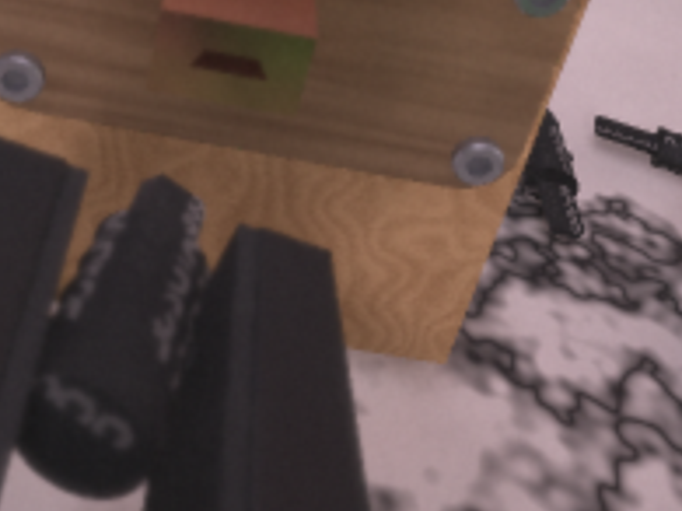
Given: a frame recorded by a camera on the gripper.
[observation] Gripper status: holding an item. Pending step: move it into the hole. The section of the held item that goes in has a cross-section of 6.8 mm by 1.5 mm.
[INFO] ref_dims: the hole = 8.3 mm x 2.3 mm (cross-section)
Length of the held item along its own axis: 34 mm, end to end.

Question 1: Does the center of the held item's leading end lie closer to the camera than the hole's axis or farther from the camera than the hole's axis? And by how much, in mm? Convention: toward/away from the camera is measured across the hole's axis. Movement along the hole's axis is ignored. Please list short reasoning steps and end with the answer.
Tip at [179, 192], hole at [230, 64]
Gap along the axis ≈ 12.0 mm
Pushed straight in, it lands at [190, 115]
Its miss has a component of 55.5 px farther from the camera
Scale that way ≈ 8.28 px/mm
Offset = 55.5 / 8.28 = 6.7 mm
So: Farther, 6.7 mm
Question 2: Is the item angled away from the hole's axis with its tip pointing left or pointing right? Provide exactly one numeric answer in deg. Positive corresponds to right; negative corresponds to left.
6
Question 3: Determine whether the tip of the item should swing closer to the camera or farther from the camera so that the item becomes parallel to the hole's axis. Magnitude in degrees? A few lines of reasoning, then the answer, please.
Tip at [179, 192]
30 mm back along its center line: [95, 397]
If it were straight, that would be at [133, 499]
The difference has a component of 82.0 px closer to the camera
At about 10.86 px/mm, that's 82.0 / 10.86 = 7.6 mm
Its tail end leans asin(7.6 / 30) = 15° that way, so its tip points farther from the camera
So: Closer, 15°
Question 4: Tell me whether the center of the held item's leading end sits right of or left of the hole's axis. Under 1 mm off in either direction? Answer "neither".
Left
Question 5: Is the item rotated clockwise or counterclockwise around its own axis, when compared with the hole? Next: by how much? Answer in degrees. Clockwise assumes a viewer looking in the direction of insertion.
Clockwise, 22°
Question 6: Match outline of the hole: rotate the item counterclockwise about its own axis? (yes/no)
Yes
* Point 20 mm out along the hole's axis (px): [217, 196]
